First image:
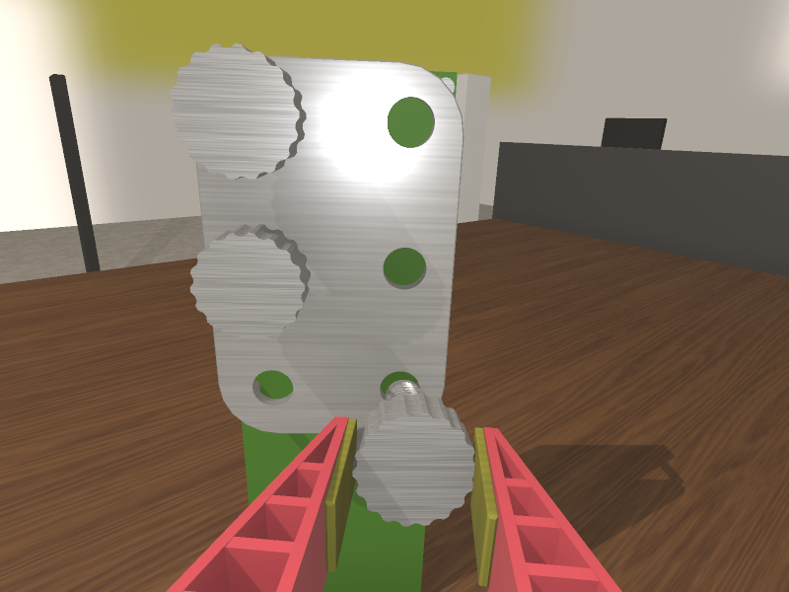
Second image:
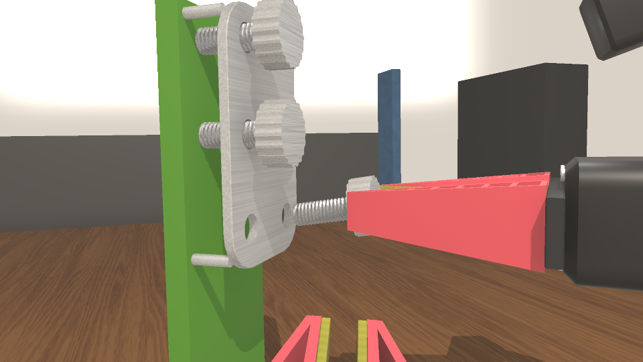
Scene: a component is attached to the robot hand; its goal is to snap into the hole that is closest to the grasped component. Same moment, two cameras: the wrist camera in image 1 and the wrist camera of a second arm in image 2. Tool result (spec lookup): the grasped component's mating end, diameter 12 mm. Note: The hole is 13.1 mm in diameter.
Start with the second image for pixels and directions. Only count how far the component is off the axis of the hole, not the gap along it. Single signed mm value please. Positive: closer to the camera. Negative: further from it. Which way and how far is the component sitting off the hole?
-0.8
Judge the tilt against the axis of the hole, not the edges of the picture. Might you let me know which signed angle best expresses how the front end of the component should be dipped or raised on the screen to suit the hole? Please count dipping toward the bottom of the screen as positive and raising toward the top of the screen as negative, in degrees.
-8°
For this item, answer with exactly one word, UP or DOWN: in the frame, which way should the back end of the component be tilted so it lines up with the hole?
DOWN
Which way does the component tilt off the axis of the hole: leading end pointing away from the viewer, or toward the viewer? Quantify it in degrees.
away, 1 degree
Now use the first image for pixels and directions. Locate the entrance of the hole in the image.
[399, 389]
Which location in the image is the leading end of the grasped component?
[403, 396]
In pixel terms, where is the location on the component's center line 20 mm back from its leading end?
[408, 425]
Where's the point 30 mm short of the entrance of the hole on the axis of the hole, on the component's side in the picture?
[405, 446]
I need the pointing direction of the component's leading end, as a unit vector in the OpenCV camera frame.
[-0.05, -0.19, 0.98]
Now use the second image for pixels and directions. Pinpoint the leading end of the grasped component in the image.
[296, 214]
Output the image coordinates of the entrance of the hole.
[286, 215]
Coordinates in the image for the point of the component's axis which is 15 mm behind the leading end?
[324, 211]
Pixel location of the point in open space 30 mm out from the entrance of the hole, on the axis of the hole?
[342, 217]
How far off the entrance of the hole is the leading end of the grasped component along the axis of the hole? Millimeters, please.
5.2 mm
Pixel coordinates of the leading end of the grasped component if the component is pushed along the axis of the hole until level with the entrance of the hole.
[287, 214]
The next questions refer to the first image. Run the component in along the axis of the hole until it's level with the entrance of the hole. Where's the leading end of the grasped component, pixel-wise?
[402, 388]
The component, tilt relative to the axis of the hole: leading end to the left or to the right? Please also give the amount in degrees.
left, 1 degree
